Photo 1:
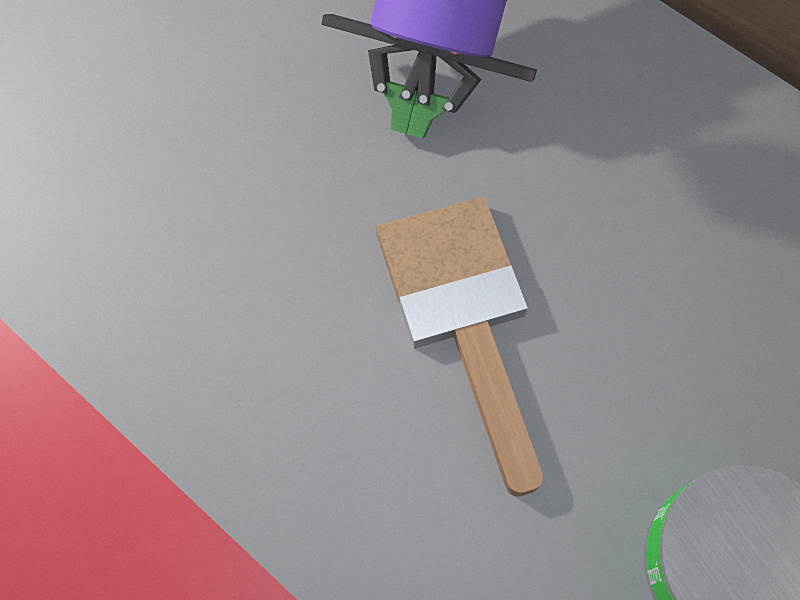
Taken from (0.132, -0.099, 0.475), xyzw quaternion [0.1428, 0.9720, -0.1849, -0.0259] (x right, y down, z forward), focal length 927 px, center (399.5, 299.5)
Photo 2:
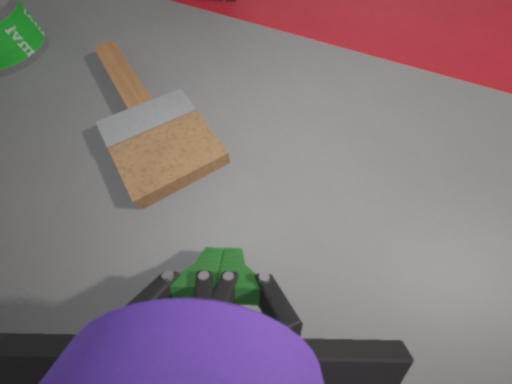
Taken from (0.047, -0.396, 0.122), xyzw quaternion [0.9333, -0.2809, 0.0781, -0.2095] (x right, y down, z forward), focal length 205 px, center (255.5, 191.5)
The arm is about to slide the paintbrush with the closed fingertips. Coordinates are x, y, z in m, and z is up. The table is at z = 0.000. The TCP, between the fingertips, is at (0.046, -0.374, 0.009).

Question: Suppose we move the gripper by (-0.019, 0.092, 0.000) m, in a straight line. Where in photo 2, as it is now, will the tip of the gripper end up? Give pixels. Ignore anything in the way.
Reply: (129, 151)

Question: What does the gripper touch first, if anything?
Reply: The paintbrush
